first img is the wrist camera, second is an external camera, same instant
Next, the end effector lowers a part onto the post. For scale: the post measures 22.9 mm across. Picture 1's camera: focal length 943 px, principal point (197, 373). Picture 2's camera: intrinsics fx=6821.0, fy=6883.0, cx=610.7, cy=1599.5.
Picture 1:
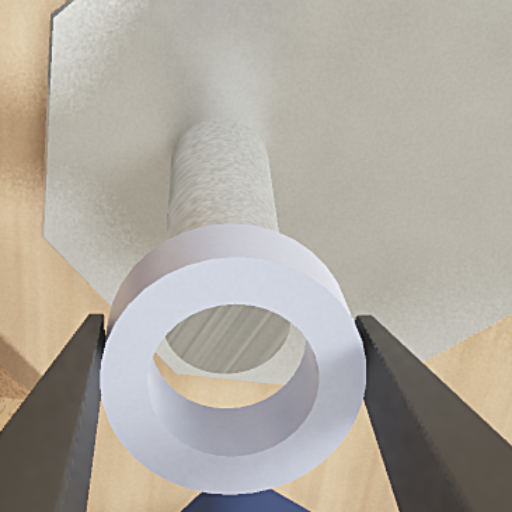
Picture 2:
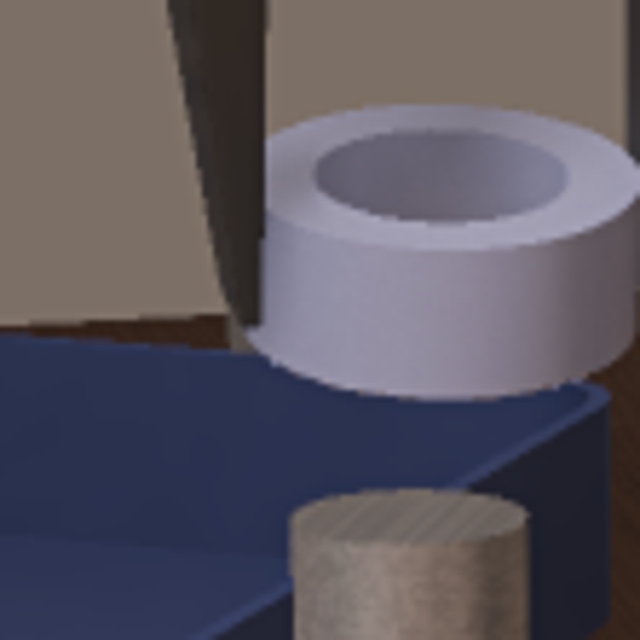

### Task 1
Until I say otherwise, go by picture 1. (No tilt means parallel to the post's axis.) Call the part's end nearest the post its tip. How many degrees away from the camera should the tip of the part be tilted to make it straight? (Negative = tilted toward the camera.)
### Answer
-10°
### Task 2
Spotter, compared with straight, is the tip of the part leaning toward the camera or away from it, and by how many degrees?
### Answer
Away from the camera, 10°
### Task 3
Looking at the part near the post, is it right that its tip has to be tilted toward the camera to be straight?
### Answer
Yes
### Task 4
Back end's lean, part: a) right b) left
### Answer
a
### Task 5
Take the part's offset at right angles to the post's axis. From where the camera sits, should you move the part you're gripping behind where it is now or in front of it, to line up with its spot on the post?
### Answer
Behind
